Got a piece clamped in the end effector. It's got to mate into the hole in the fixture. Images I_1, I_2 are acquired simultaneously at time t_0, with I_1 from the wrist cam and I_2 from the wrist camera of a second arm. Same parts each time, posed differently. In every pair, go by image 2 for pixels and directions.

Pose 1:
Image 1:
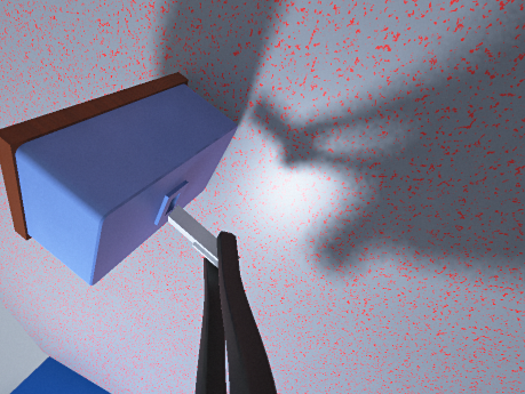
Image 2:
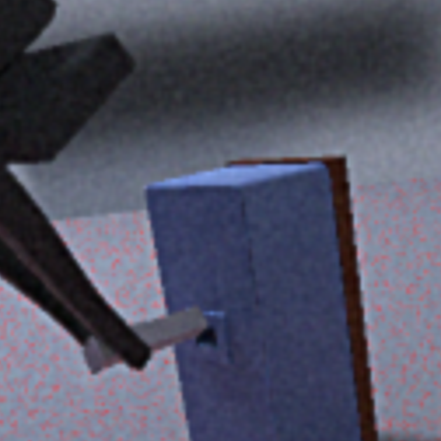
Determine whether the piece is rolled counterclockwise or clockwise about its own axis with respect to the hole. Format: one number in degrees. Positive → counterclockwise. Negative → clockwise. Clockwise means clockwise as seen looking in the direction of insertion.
31
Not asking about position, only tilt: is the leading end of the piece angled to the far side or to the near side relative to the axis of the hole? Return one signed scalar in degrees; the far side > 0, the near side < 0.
-4
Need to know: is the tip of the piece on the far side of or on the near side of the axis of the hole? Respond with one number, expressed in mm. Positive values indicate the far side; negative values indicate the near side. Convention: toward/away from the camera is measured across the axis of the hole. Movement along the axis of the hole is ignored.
-4

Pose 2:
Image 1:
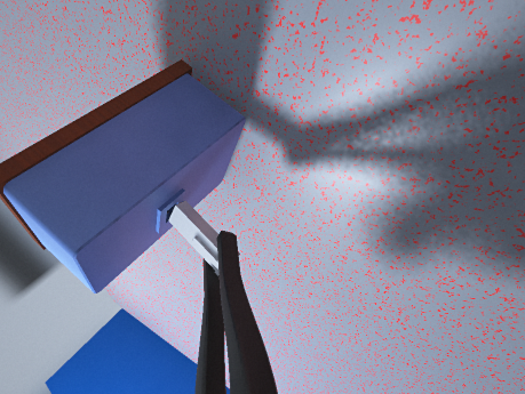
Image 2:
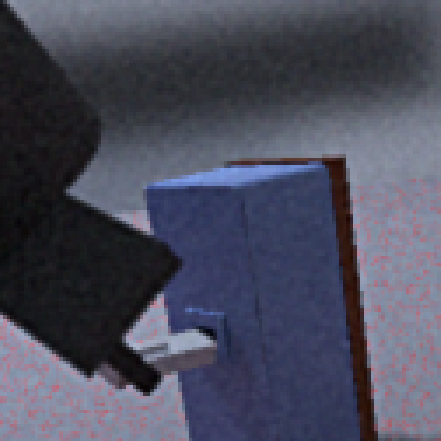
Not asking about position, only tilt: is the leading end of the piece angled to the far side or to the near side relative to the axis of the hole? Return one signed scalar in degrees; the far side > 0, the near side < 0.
2
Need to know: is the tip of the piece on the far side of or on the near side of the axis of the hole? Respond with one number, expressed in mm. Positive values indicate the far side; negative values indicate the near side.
1
